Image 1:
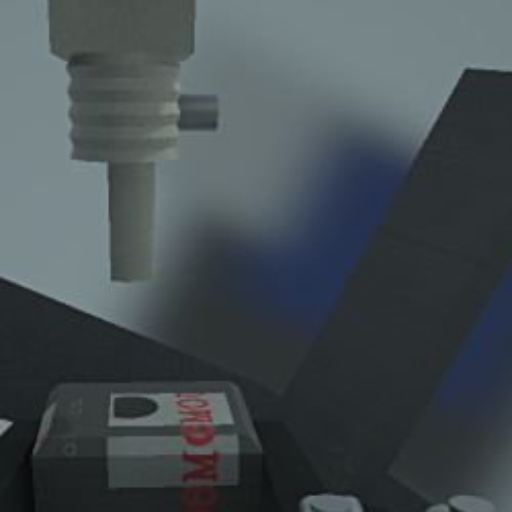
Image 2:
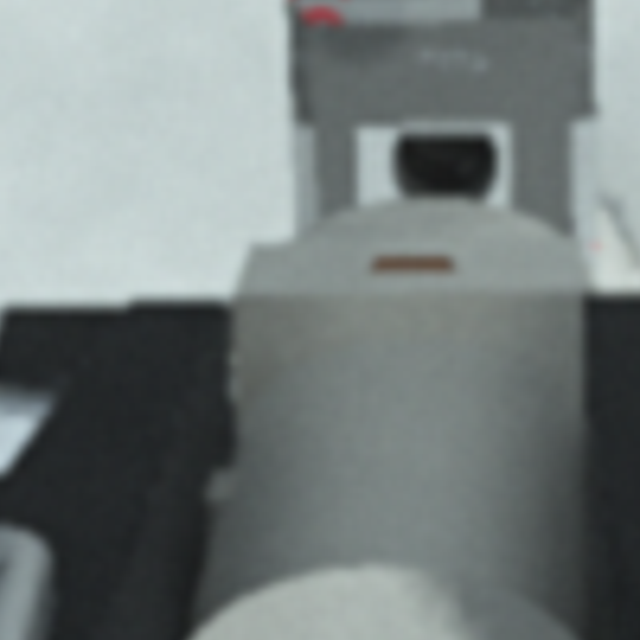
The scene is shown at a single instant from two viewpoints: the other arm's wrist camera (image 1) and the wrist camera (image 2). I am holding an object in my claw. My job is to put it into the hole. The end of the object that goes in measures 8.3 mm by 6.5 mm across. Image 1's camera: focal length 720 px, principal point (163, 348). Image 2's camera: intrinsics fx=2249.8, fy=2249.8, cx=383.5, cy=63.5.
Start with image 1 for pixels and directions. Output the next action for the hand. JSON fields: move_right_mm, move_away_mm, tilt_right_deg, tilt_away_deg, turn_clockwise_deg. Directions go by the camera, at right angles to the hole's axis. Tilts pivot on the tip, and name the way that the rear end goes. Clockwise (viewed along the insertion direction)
{"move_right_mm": 0.0, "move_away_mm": 0.0, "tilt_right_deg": 0, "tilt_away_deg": 0, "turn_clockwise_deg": 0}
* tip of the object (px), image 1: (127, 275)
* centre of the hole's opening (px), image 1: (129, 406)
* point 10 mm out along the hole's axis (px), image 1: (128, 345)
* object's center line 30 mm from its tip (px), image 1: (123, 54)
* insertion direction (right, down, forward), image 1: [0.00, 0.95, 0.32]
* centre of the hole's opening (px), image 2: (445, 162)
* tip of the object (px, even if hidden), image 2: (436, 236)
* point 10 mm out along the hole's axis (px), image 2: (441, 196)
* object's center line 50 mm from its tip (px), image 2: (404, 524)
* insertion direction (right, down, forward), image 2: [0.06, -0.21, 0.98]
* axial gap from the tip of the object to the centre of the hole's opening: 21 mm
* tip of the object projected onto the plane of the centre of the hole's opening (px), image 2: (445, 162)
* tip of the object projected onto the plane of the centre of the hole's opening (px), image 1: (129, 406)
